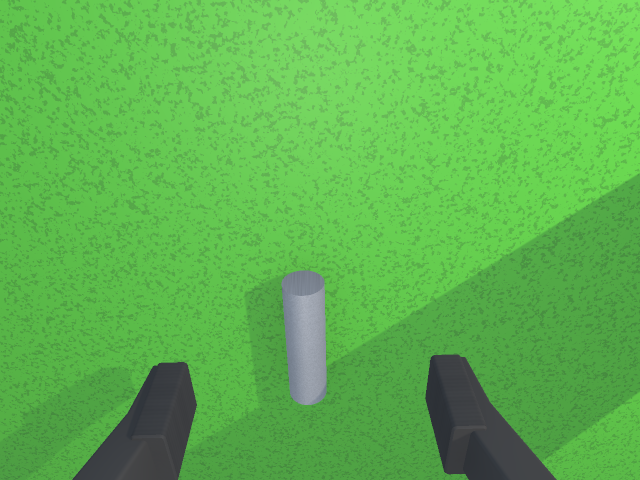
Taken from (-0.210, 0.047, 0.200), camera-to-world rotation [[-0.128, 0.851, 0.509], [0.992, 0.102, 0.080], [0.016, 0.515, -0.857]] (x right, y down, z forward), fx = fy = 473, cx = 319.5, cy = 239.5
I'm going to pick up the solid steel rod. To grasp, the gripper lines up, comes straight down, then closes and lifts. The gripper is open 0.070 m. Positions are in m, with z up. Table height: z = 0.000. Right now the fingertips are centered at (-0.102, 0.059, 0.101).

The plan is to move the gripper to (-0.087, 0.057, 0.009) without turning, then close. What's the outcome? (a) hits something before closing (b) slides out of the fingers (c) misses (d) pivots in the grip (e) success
c
